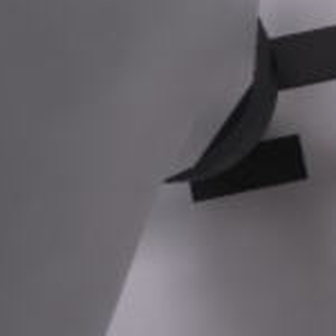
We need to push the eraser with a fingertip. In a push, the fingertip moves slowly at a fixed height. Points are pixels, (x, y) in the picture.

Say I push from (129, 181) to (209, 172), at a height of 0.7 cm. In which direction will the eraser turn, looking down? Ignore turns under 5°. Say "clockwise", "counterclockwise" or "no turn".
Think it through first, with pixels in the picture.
In the picture, it goes mostly right.
The center of mass is at (247, 168).
The push's line passes through the center of mass.
Pushing right, through the center of mass, slides it with almost no turn.
Answer: no turn
